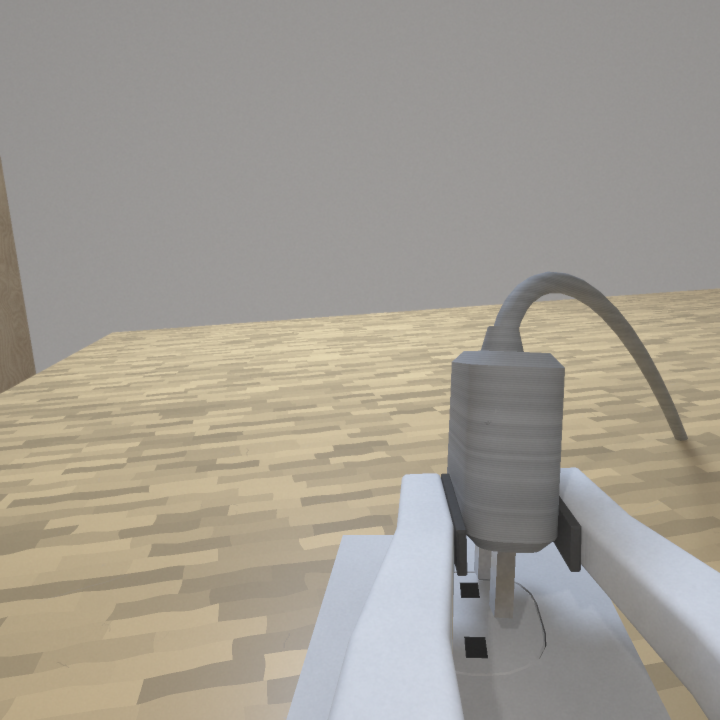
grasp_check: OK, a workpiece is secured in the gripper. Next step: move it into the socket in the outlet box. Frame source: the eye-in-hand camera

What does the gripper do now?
Swing the workpiece's top 3° left and 11° toward the camera, pivoting on its lower end. Twist it 5° clockwise, as seen from its top. Shift the workpiece 4.5 mm left and 3.8 mm toward the camera. Then push it straight in.
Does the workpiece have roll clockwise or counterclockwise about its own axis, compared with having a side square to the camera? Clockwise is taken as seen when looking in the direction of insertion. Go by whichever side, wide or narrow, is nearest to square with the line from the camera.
Counterclockwise
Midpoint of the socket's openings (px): (472, 616)
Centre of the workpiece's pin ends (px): (491, 593)
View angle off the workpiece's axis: 69°
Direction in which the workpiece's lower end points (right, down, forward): [-0.04, 1.00, 0.02]
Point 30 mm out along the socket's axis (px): (470, 498)
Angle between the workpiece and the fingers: 100°
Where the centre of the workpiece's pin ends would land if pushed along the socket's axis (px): (491, 608)
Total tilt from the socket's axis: 11°
